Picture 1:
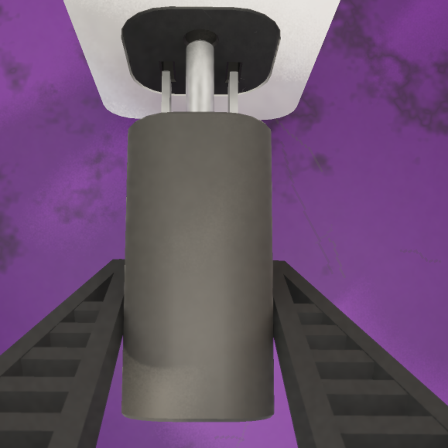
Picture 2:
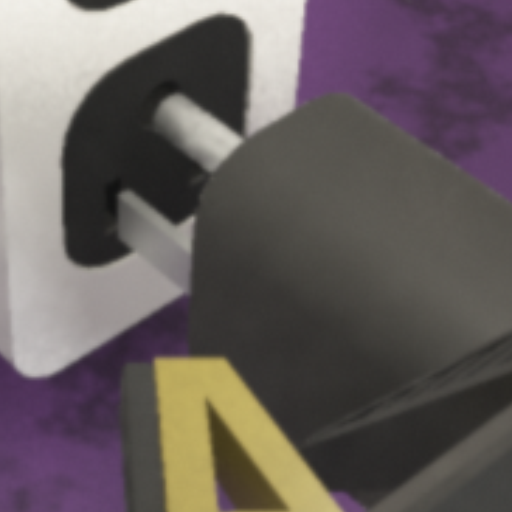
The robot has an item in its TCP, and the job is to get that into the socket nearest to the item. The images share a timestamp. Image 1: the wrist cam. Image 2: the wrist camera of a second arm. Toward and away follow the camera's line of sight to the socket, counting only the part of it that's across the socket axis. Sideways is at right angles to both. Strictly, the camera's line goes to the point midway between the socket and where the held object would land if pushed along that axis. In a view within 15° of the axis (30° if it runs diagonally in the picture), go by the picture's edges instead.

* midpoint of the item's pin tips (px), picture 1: (199, 64)
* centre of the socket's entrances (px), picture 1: (200, 58)
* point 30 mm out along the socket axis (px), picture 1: (199, 217)
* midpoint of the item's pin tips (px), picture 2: (165, 152)
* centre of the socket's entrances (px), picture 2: (159, 146)
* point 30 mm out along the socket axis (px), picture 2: (357, 298)
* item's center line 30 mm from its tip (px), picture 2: (366, 305)
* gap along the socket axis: 1.2 mm
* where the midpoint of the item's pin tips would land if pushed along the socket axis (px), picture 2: (158, 146)
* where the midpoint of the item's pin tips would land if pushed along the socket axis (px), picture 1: (199, 58)
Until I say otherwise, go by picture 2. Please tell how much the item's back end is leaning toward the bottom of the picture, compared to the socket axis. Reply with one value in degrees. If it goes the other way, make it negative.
0
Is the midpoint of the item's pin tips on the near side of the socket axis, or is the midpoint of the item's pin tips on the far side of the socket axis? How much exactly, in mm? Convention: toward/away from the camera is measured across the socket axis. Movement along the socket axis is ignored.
near side, 0.1 mm
